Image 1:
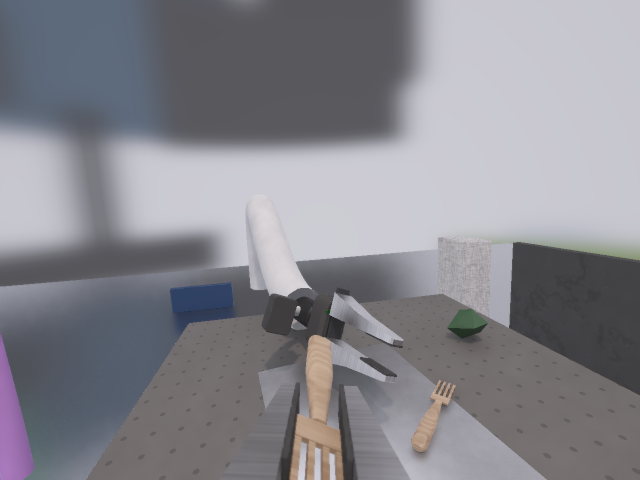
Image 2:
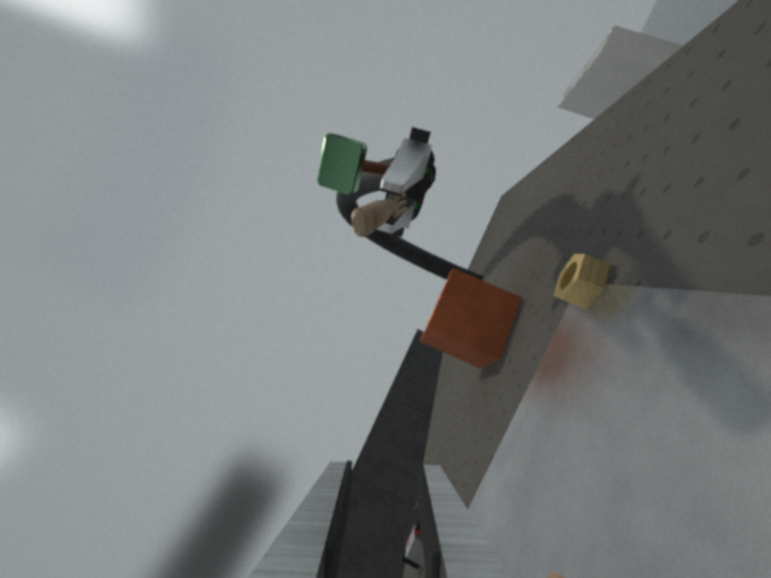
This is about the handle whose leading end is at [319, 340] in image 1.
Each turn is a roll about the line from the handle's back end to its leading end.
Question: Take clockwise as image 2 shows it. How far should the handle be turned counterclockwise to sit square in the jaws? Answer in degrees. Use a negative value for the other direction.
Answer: -21
